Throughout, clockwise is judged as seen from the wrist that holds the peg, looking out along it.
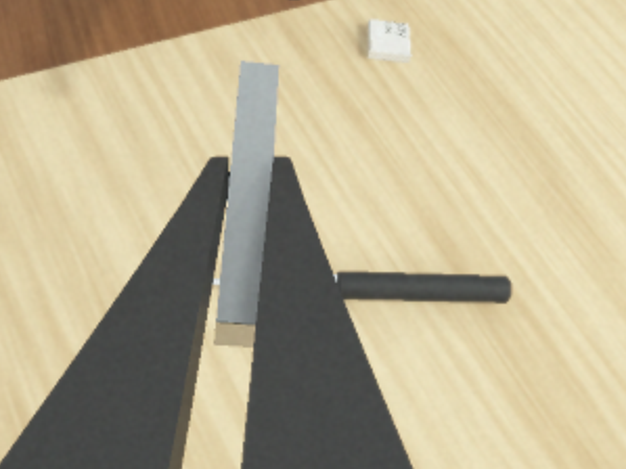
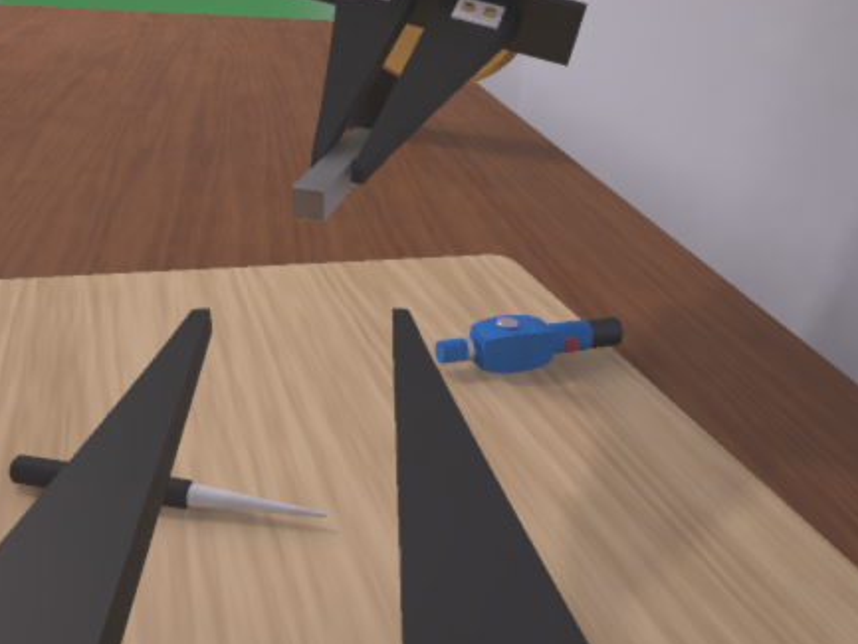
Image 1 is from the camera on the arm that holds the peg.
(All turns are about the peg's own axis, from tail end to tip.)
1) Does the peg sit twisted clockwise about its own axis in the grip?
Yes
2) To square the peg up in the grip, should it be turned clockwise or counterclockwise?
Counterclockwise
